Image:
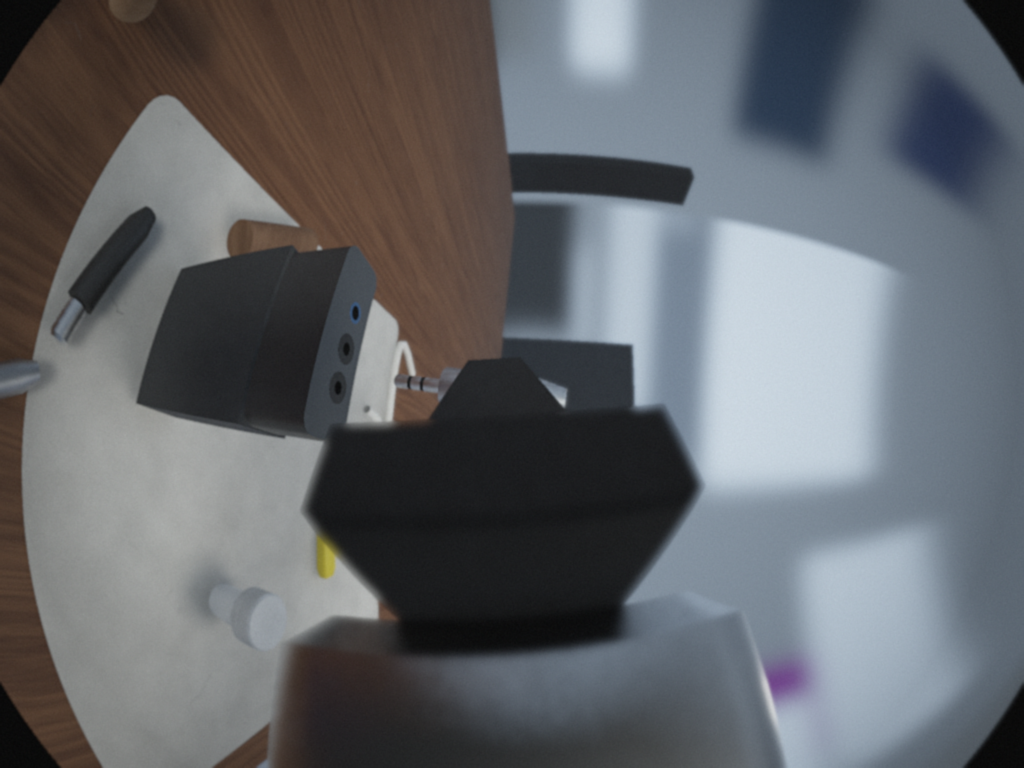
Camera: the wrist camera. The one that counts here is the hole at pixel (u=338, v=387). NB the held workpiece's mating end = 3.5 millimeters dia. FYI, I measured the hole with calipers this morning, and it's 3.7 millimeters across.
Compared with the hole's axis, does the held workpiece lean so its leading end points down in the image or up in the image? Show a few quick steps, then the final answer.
Leading end at [395, 380]
30 mm back along its center line: [509, 395]
If it were straight, that would be at [511, 386]
The difference has a component of 8.9 px down in the image
At about 4.2 px/mm, that's 8.9 / 4.2 = 2.1 mm
Its tail end leans asin(2.1 / 30) = 4° that way, so its leading end points up in the image
Answer: Up

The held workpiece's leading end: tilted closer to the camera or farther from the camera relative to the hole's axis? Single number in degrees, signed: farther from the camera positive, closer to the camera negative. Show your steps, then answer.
If it were straight, the held workpiece would be seen about 67° from end-on
It's seen about 62° from end-on
Its tail end leans 67 - 62 = 5° closer to the camera, so its leading end points farther from the camera
Answer: 5

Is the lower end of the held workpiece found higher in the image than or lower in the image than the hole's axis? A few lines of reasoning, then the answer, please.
Leading end at [395, 380], hole at [338, 387]
Gap along the axis ≈ 15.5 mm
Pushed straight in, it lands at [345, 377]
Its miss has a component of 10.7 px up in the image
Scale that way ≈ 3.73 px/mm
Offset = 10.7 / 3.73 = 2.9 mm
Answer: Higher

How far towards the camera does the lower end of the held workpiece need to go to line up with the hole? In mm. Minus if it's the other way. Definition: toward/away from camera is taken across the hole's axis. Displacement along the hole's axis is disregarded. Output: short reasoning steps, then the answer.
Leading end at [395, 380], hole at [338, 387]
Gap along the axis ≈ 15.5 mm
Pushed straight in, it lands at [345, 377]
Its miss has a component of 6.5 px farther from the camera
Scale that way ≈ 1.9 px/mm
Offset = 6.5 / 1.9 = 3.4 mm
Answer: 3.4
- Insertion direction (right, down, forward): [-0.99, -0.05, 0.09]
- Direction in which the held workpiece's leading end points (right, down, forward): [-0.98, -0.12, 0.18]
